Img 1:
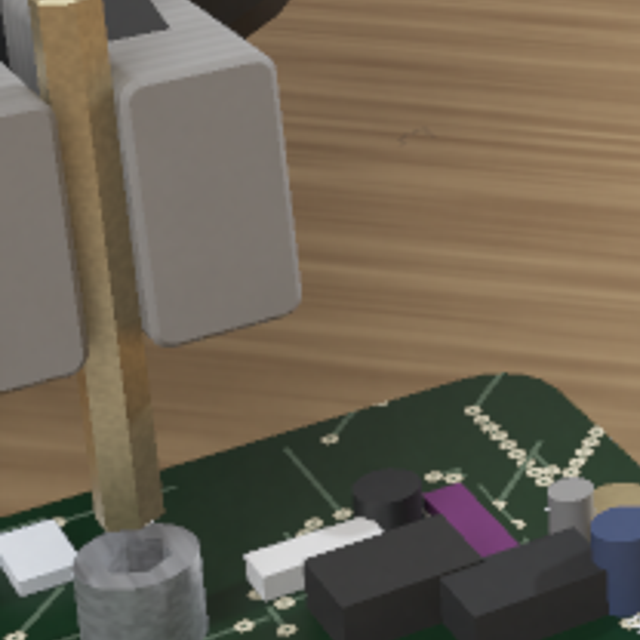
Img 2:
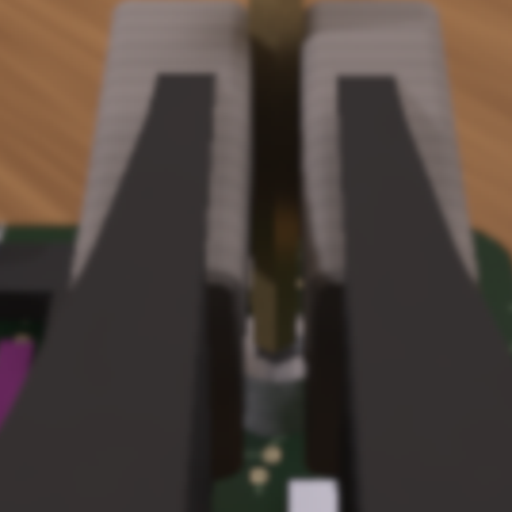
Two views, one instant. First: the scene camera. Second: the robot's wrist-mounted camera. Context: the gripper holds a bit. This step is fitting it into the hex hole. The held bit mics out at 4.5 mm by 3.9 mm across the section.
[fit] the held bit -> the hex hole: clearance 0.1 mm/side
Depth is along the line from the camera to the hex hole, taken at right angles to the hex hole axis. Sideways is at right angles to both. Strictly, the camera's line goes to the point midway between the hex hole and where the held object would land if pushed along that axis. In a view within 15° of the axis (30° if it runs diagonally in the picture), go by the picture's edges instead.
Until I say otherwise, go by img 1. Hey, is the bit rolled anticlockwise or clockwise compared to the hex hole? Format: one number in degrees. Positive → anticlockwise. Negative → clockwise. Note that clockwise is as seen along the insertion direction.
0
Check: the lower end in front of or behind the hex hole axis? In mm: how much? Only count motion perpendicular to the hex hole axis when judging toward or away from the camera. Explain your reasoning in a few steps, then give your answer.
Img 1: lower end at (130, 518), hex hole at (136, 555)
Img 2: lower end at (275, 335), hex hole at (277, 345)
Let g be the gap along the axis, d the offset away from img 1's camera, and s the offset to the right in img 1
s ≈ -0.1 mm
In img 1 it looks 2.6 mm out along the axis: 0.86 g + 0.52 d = 2.6
In img 2 it looks 0.8 mm out along the axis: 0.71 g - 0.68 d + 0.17 s = 0.8
Solving: g = 2.3 mm, d = 1.2 mm
So: 1.2 mm behind
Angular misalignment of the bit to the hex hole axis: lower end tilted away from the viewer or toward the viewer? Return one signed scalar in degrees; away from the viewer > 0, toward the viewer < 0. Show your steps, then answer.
Lower end at (130, 518)
30 mm back along its center line: (79, 112)
If it were straight, that would be at (83, 117)
The difference has a component of 5.7 px away from the viewer
At about 5.94 px/mm, that's 5.7 / 5.94 = 1.0 mm
Its rear end leans asin(1.0 / 30) = 2° that way, so its lower end points toward the viewer
So: -2
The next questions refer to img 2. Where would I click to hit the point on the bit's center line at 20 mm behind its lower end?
(275, 147)
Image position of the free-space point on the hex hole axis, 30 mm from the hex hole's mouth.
(279, 51)
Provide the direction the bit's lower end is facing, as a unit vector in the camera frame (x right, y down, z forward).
[-0.01, 0.87, 0.50]
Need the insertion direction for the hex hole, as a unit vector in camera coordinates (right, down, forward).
[-0.01, 0.88, 0.47]
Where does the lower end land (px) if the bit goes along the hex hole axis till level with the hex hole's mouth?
(275, 355)
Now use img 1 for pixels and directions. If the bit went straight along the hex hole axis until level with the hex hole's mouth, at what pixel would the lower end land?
(133, 547)
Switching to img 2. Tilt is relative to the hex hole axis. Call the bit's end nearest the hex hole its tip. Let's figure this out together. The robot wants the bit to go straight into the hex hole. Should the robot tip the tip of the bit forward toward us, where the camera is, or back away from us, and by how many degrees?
Forward toward us, 2 degrees.
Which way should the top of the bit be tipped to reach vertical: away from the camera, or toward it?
away
